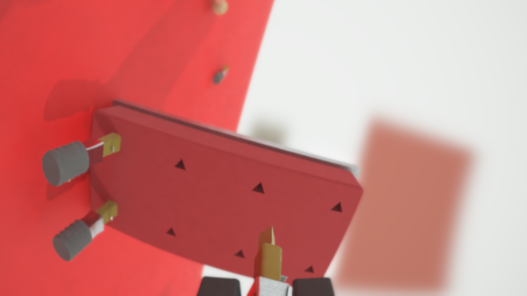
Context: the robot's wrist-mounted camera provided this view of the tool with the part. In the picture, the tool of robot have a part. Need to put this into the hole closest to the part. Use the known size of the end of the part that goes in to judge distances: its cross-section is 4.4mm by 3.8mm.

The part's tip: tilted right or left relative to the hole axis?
Left

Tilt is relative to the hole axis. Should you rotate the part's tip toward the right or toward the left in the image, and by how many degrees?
Toward the right, 2°

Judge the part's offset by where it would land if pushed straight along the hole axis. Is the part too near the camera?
No
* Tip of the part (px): (268, 232)
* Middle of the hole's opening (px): (259, 188)
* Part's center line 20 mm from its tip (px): (266, 285)
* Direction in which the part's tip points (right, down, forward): [0.02, -0.18, 0.98]
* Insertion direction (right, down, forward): [0.06, -0.17, 0.98]
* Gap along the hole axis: 25.0 mm
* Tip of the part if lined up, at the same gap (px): (250, 226)
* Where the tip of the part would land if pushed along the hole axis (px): (272, 193)
